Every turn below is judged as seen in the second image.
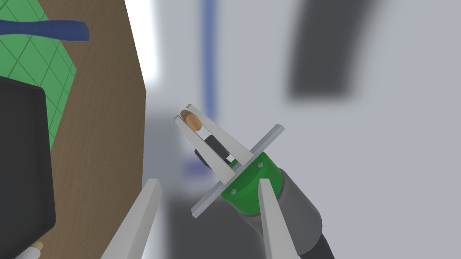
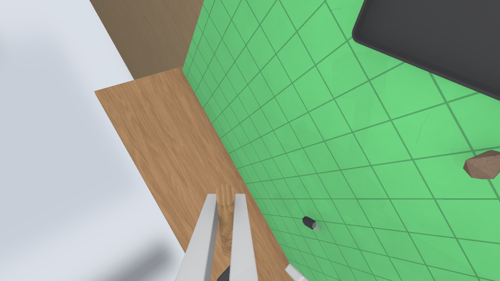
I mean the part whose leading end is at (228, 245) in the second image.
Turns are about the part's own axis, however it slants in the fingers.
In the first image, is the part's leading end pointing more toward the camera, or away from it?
toward
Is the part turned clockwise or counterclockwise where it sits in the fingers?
counterclockwise
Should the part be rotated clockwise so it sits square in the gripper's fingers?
yes
